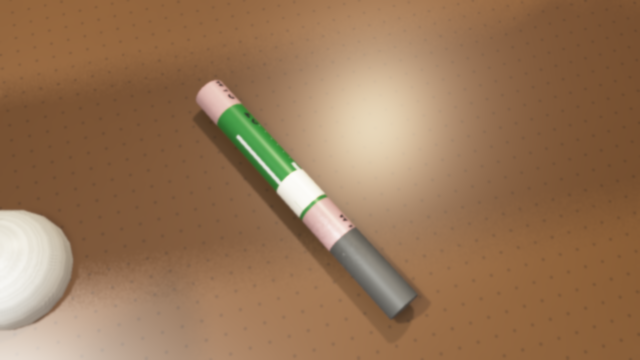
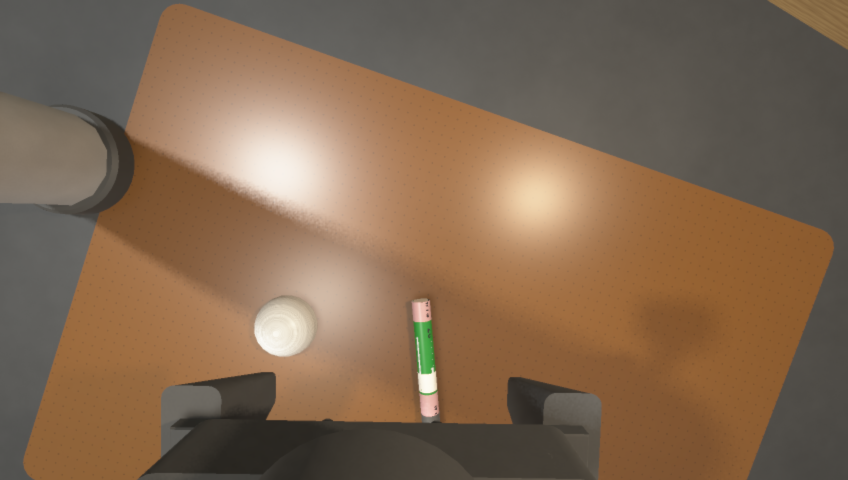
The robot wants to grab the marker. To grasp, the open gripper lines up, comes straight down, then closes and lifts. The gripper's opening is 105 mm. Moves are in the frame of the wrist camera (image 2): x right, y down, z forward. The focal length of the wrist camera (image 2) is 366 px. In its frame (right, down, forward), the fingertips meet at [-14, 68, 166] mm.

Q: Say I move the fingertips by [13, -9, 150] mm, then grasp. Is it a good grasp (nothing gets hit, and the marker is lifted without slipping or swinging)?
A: No.
